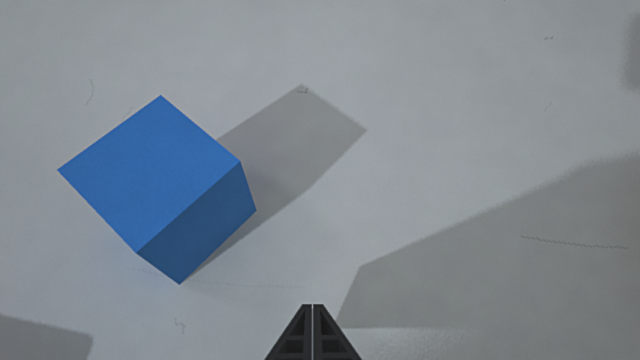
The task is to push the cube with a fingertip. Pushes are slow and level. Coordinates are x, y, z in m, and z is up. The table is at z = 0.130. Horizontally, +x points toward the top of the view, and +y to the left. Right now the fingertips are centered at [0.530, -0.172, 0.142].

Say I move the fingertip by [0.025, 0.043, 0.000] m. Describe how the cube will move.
It slides, and turns clockwise by about 15° (seen from above).
